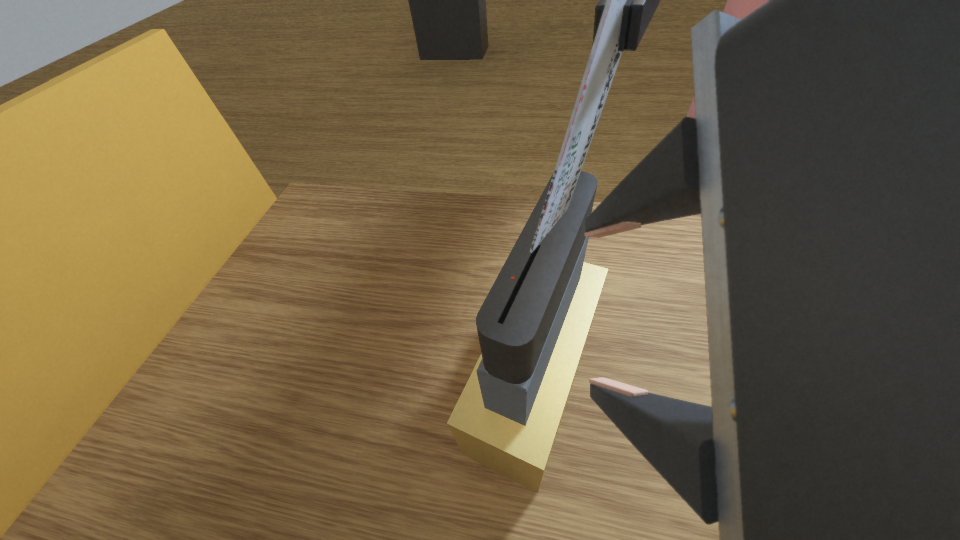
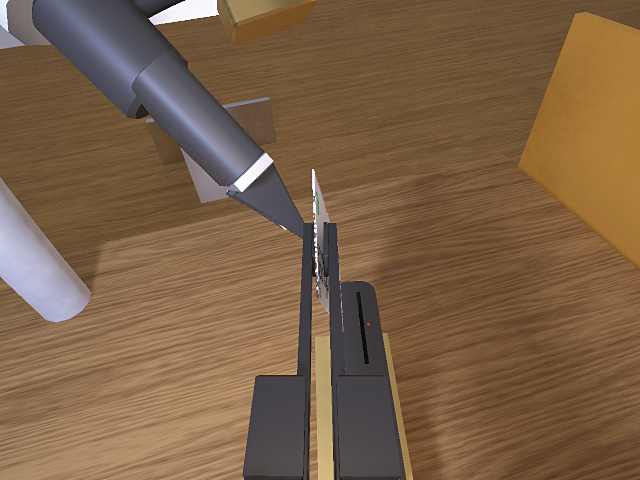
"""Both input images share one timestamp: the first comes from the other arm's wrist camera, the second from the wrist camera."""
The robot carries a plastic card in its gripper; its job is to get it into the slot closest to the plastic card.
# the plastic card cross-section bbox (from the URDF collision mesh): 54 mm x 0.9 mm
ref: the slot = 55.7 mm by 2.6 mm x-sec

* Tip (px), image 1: x=551, y=227
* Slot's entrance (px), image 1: x=520, y=280
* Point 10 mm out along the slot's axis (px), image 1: x=520, y=268
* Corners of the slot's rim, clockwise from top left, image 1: x=536, y=243, x=540, y=245, x=502, y=323, x=497, y=322
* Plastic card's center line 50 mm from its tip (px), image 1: x=593, y=100
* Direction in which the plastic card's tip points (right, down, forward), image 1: [-0.18, 0.81, 0.55]
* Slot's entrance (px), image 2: x=362, y=324
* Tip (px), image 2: x=340, y=285
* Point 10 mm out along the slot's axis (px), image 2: x=362, y=316
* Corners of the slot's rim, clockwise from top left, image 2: x=356, y=291, x=359, y=291, x=368, y=363, x=364, y=363
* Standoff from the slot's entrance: 44.4 mm
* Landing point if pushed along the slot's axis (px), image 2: x=341, y=325
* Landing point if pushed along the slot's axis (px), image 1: x=545, y=289
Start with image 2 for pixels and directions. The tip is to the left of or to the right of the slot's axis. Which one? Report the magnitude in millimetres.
Left, 13.8 mm
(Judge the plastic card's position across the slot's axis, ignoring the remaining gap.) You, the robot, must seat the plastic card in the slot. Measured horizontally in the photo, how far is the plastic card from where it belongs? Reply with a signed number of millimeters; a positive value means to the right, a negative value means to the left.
-13.8 mm
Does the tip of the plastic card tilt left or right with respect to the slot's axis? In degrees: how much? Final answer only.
Right, 5°
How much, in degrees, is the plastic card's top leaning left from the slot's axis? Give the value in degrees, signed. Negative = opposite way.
5
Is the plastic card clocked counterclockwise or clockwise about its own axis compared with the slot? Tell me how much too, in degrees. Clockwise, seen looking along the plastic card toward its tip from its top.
Clockwise, 2°
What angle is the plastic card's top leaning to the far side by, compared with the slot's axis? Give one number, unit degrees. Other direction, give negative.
-23
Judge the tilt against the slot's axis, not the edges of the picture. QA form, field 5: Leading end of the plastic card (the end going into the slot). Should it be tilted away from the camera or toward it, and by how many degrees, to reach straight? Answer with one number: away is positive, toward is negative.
-23°
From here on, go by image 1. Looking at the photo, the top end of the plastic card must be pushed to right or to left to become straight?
left
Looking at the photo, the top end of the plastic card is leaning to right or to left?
right
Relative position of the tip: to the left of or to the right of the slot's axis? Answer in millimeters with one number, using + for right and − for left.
13.1
